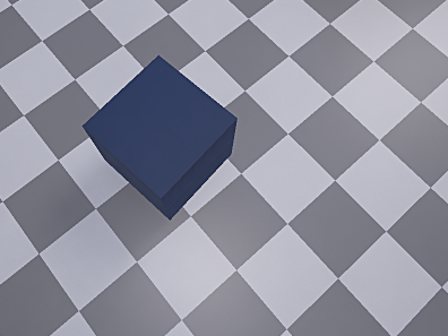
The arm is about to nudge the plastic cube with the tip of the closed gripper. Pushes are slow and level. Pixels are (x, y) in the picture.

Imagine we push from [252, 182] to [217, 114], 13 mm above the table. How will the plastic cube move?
It slides, and turns counterclockwise by about 45° (seen from above).
